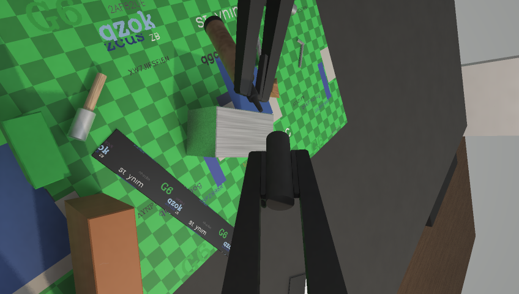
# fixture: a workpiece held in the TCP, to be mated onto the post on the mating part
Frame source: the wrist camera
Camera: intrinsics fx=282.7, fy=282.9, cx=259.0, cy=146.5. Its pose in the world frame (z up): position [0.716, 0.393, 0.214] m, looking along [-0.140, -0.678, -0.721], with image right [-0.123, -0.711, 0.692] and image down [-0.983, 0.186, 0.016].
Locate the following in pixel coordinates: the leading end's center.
[277, 138]
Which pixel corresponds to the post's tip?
[261, 110]
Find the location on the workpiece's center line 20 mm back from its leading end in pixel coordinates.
[279, 171]
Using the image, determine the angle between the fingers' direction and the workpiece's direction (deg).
0
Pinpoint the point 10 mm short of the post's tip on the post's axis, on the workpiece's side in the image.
[269, 126]
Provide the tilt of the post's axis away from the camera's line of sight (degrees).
55
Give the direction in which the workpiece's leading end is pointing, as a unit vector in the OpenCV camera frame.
[0.02, -0.73, 0.69]
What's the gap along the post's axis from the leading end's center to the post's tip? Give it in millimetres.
15.0 mm
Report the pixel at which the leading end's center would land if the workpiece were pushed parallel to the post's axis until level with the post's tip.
[265, 115]
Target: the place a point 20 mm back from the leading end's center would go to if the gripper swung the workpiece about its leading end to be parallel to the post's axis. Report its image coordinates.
[297, 173]
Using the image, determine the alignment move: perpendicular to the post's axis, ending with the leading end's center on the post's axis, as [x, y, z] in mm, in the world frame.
[2.8, 4.4, 2.1]
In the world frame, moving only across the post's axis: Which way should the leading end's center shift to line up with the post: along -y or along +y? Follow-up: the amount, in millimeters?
4.4 mm +y
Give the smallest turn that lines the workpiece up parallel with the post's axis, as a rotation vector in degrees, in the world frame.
[18, 1, 21]
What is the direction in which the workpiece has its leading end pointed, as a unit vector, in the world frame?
[0.62, -0.61, -0.49]
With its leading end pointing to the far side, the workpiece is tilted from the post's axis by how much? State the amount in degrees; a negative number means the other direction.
+20
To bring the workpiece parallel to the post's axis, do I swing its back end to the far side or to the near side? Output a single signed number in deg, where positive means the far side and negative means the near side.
+20
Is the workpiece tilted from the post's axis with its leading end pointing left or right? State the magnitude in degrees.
19° right
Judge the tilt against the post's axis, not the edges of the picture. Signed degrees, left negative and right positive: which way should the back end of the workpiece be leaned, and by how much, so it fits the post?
+19°
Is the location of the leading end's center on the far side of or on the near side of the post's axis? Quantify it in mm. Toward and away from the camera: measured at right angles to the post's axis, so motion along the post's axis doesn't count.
5.6 mm to the far side
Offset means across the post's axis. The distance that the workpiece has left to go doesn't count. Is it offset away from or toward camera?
Away
